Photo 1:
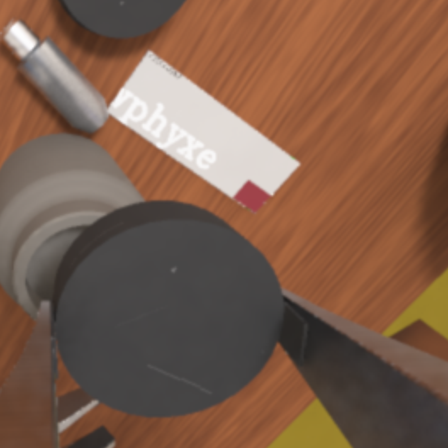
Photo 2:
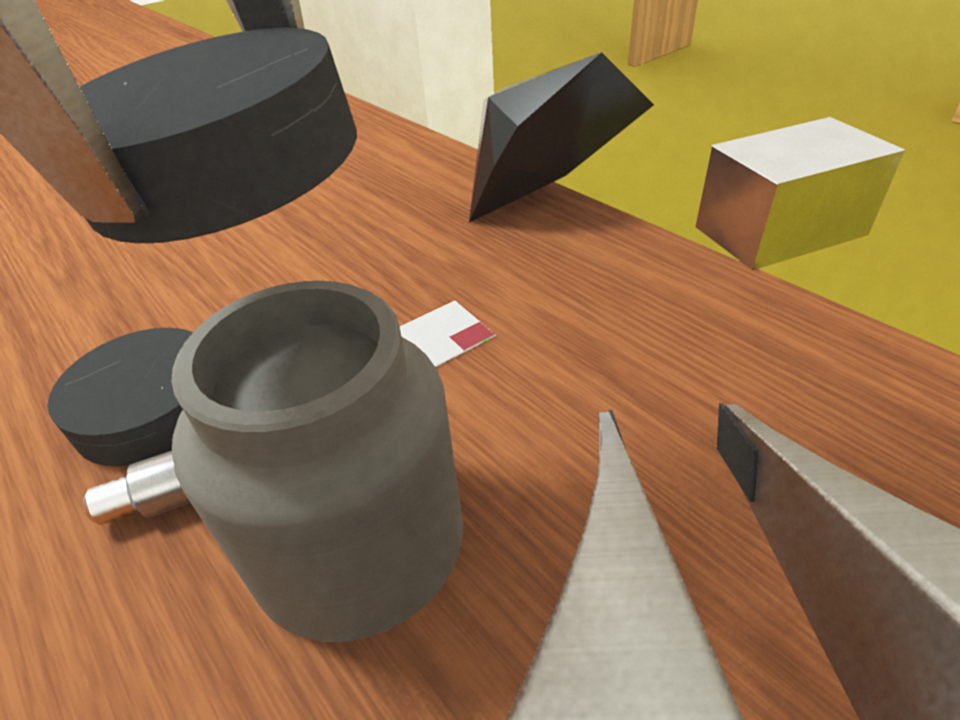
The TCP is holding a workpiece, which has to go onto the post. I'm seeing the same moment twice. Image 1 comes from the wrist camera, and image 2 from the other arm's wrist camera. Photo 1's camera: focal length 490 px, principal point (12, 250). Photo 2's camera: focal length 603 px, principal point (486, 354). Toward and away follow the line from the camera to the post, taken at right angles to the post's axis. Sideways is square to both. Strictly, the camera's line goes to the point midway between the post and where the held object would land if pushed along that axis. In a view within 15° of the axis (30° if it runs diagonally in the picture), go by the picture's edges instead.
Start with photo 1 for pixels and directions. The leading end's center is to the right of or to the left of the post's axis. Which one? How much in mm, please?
16.8 mm right

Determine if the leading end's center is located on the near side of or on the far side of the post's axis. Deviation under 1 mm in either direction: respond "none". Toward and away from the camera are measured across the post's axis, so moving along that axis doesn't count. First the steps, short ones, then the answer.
Photo 1: leading end at (151, 295), post at (83, 277)
Photo 2: leading end at (226, 166), post at (287, 343)
Let g be the gap along the axis, d the offset away from photo 1's camera, and s the offset to the right in photo 1
s ≈ 16.8 mm
In photo 1 it looks 10.0 mm out along the axis: 0.52 g + 0.85 d - 0.08 s = 10.0
In photo 2 it looks 36.8 mm out along the axis: 0.79 g - 0.23 d + 0.56 s = 36.8
Solving: g = 32.7 mm, d = -6.7 mm
Final answer: Near side

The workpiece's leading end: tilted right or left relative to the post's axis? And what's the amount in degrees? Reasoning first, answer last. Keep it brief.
Leading end at (151, 295)
10 mm back along its center line: (160, 313)
If it were straight, that would be at (163, 316)
The difference has a component of 1.1 px left
At about 4.09 px/mm, that's 1.1 / 4.09 = 0.3 mm
Its tail end leans asin(0.3 / 10) = 2° that way, so its leading end points right
Final answer: 2 deg right

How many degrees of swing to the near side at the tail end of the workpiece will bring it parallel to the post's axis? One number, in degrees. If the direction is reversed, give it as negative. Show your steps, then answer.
Leading end at (151, 295)
10 mm back along its center line: (160, 313)
If it were straight, that would be at (163, 316)
The difference has a component of 3.8 px to the near side
At about 3.22 px/mm, that's 3.8 / 3.22 = 1.2 mm
Its tail end leans asin(1.2 / 10) = 7° that way, so its leading end points to the far side
Final answer: -7

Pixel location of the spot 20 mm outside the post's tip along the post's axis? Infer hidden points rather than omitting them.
(93, 310)

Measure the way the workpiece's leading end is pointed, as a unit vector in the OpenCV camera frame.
[0.04, -0.36, 0.93]

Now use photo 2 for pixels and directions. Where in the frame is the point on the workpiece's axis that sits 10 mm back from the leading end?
(201, 116)

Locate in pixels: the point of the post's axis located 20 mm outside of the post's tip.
(259, 264)

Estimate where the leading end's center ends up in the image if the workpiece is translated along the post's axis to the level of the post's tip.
(273, 298)

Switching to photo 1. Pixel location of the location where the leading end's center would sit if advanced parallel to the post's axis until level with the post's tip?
(123, 243)
